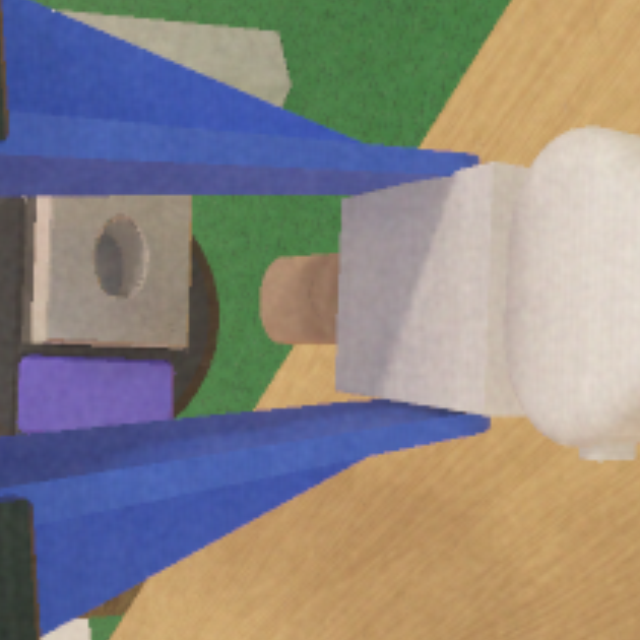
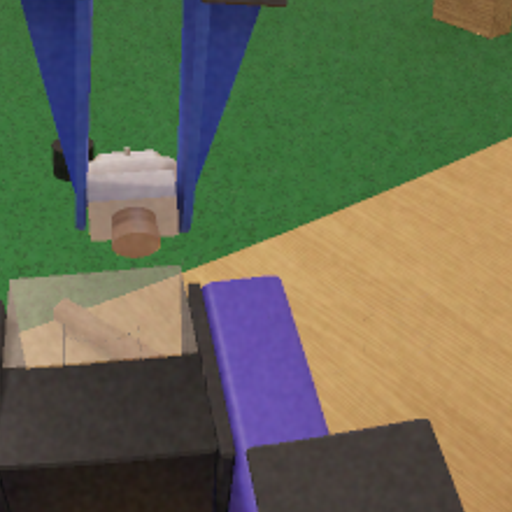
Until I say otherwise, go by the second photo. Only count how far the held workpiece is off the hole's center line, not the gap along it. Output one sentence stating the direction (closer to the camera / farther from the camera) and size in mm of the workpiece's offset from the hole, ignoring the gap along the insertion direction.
The workpiece is 12.0 mm farther from the camera.
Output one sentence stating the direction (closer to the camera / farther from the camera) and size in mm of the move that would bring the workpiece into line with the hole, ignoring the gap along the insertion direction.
Move it 12.0 mm closer to the camera.
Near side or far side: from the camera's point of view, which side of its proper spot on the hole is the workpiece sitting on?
Far side
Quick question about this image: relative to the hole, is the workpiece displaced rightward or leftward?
It's displaced rightward.
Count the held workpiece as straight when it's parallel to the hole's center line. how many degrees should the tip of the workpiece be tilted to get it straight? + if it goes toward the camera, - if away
-16°
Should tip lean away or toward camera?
away
